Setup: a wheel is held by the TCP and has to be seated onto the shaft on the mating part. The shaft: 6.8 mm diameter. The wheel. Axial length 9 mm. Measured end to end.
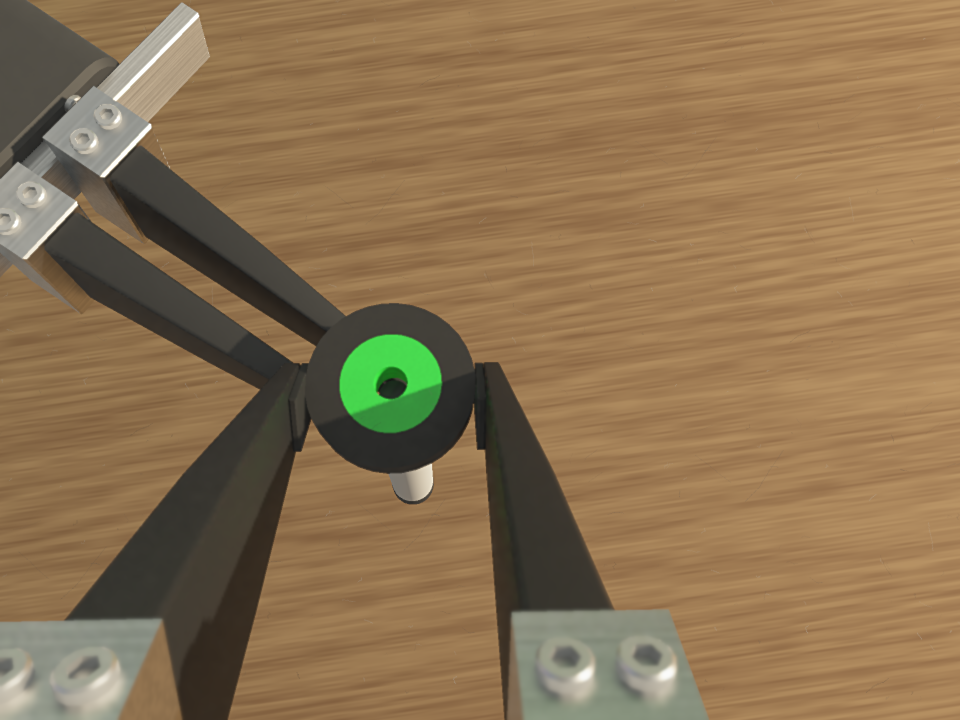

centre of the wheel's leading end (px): (393, 393)
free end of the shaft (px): (394, 394)
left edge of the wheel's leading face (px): (313, 411)
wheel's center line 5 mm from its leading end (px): (392, 387)
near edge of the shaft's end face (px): (397, 409)
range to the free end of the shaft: 17.7 cm
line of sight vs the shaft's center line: 17°
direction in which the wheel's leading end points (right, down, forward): [-0.04, 0.29, 0.95]
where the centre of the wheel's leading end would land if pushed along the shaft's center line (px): (394, 395)
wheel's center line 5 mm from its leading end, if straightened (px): (392, 386)

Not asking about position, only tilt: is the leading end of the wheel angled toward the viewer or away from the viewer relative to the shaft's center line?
away

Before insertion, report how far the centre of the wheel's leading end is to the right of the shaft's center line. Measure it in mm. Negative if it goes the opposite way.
-0.1

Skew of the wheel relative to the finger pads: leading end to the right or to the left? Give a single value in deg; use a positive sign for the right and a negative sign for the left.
1
